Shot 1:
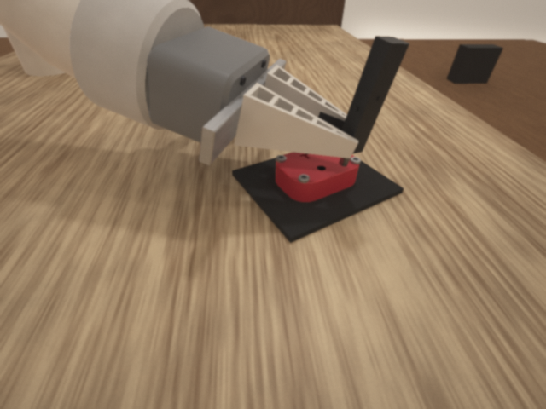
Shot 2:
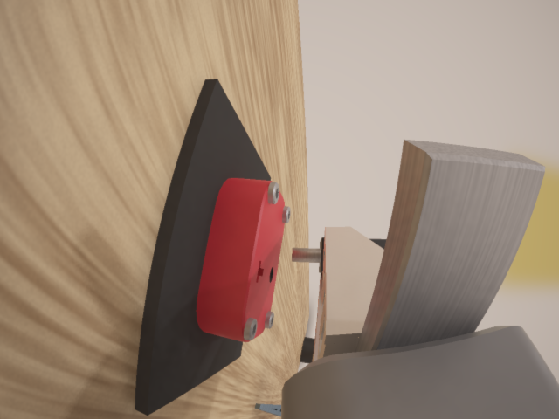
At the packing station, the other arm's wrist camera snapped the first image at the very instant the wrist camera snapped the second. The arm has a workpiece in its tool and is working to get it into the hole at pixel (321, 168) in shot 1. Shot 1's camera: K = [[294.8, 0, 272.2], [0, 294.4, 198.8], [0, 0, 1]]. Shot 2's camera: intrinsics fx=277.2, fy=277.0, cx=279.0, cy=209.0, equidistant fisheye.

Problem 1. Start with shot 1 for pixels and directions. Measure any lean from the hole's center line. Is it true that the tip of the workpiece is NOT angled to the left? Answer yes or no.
no
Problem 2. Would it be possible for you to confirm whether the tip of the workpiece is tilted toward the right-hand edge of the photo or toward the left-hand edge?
It is tilted toward the left-hand edge.
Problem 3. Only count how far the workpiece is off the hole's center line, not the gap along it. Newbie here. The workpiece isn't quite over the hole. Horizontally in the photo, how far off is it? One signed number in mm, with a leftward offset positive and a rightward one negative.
-12.7 mm
